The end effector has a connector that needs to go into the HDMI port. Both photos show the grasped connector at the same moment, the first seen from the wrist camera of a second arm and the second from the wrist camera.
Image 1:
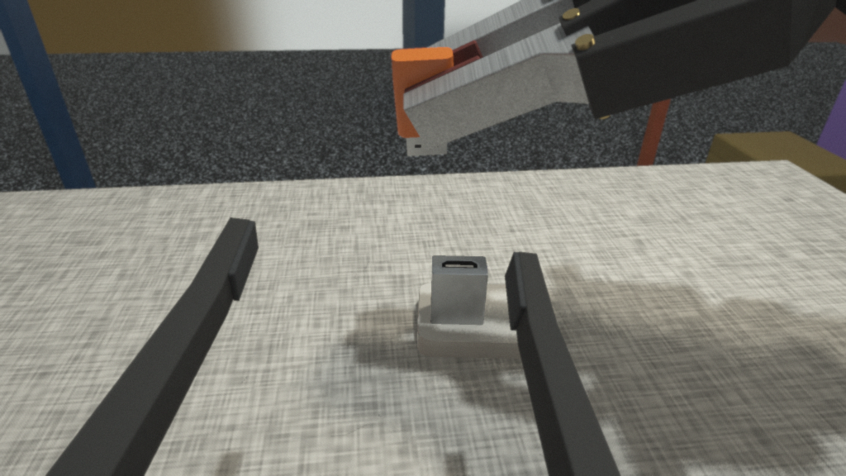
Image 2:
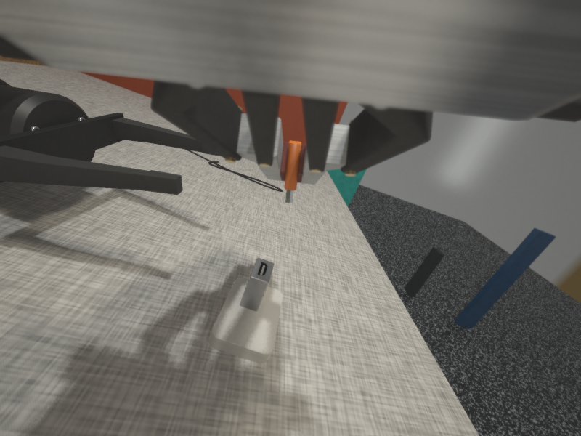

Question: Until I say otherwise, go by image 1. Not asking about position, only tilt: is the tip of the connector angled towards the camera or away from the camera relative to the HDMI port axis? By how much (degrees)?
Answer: Away, 14°
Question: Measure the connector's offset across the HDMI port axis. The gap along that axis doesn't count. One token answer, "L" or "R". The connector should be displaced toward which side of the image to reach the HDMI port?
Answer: R
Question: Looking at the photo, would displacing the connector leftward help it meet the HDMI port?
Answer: No
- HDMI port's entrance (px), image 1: (459,264)
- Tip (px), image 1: (427,151)
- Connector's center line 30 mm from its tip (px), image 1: (423,75)
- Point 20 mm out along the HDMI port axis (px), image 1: (462,222)
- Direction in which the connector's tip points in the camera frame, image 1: [0.05, 0.68, 0.73]
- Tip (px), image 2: (289,199)
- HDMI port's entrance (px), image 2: (263,269)
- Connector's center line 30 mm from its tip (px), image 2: (294,154)
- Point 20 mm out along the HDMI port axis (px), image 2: (272,245)
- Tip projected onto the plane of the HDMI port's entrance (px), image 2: (267,257)
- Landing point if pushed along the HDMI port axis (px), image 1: (425,263)
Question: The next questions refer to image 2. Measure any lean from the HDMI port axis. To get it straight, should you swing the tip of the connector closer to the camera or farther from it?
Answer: farther
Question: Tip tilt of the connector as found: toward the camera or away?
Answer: As found, the tip is tilted 3° toward the camera.
